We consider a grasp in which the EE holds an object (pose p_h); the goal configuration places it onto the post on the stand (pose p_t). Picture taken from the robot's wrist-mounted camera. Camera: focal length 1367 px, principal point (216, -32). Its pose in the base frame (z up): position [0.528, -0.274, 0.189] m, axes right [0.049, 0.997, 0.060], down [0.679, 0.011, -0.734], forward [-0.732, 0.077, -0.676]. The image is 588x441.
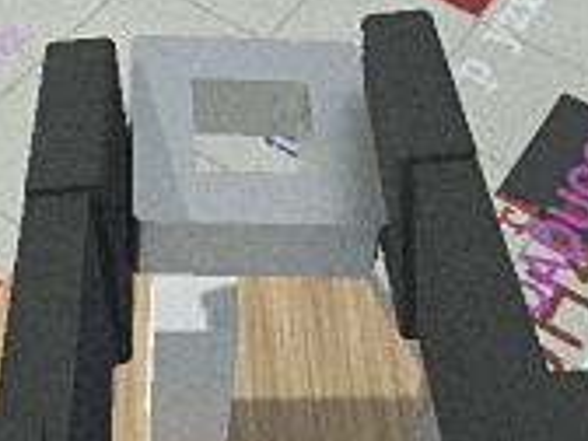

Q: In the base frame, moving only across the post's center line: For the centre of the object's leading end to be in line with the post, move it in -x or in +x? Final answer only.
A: -x
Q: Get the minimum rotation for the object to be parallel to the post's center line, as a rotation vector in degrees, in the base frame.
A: [2, 0, 0]
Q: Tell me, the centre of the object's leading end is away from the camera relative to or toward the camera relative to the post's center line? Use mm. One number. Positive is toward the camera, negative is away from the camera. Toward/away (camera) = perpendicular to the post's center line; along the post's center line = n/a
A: 2.8
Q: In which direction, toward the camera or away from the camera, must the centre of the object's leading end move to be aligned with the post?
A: away
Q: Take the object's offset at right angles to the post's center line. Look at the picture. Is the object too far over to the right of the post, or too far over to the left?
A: right
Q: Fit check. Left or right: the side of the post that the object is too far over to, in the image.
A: Right
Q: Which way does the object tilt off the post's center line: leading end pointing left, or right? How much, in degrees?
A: left, 2°
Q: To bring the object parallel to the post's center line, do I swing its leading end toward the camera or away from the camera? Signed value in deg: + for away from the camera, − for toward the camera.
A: 1
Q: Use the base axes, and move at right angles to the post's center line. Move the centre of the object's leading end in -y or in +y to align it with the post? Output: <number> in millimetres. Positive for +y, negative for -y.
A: -3.9
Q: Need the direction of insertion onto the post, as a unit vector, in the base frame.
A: [0.00, 0.00, -1.00]
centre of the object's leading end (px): (243, 179)
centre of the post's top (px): (195, 292)
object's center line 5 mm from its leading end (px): (249, 150)
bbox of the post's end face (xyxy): [152, 257, 240, 330]
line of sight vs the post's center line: 34°
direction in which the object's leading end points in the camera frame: [-0.10, 0.74, 0.67]
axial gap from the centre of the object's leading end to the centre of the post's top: 26.9 mm
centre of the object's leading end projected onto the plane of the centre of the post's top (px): (228, 315)
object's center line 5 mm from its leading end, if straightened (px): (247, 151)
